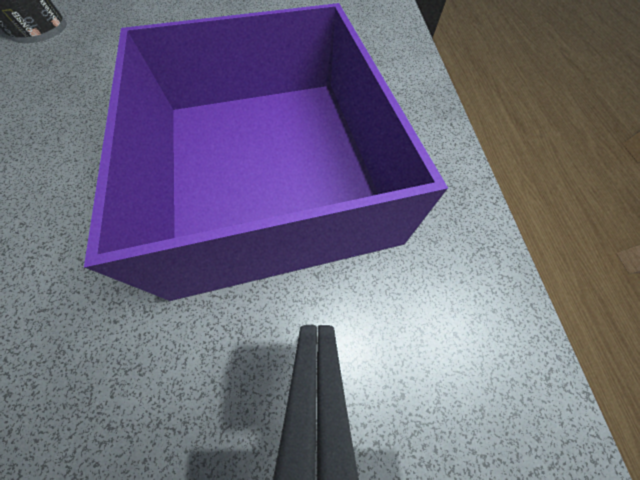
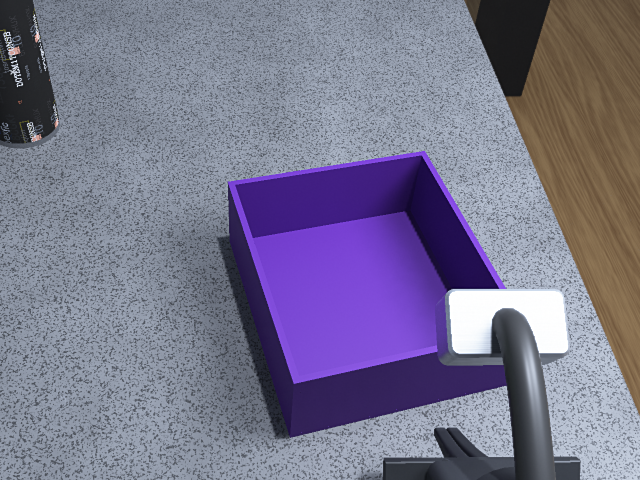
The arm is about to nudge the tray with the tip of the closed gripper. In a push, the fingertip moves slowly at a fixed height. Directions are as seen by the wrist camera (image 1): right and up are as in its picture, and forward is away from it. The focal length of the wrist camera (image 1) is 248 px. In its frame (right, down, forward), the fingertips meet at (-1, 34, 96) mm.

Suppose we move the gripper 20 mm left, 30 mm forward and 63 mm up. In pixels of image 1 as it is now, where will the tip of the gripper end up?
(277, 183)

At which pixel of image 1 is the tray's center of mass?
(266, 147)

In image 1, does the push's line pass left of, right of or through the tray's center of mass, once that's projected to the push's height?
Through it

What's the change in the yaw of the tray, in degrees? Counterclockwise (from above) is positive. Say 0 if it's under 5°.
0
